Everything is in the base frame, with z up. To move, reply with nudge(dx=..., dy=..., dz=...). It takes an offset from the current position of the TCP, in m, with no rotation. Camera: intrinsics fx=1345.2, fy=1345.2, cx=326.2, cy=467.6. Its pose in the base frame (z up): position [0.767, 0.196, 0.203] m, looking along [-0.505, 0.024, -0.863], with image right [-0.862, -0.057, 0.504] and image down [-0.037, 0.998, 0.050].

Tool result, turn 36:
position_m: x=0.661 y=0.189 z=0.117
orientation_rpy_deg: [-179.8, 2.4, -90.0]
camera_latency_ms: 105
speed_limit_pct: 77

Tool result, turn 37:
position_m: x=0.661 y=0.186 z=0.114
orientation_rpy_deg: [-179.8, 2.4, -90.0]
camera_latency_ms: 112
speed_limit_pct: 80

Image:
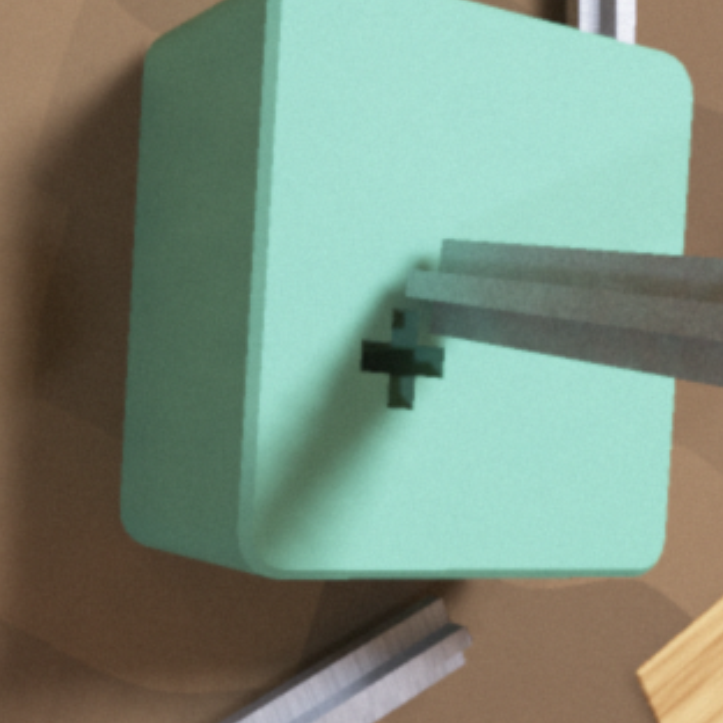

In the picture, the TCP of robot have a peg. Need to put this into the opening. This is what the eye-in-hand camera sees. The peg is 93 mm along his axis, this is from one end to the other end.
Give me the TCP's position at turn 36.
x=0.661 y=0.189 z=0.117
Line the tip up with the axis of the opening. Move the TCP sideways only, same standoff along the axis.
nudge(dx=0.004, dy=0.010, dz=0.000)
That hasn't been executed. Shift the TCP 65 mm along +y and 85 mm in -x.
nudge(dx=-0.085, dy=0.065, dz=0.000)
